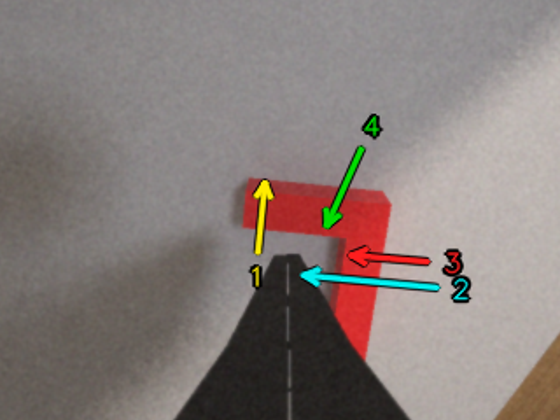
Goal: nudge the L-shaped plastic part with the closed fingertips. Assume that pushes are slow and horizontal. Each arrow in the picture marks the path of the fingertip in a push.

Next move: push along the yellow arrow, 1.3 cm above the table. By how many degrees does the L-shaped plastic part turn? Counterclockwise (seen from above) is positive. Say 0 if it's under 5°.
-29

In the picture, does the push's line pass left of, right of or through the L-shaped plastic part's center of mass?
Left of it

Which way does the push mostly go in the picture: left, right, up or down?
up

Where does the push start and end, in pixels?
From (258, 252) to (265, 182)
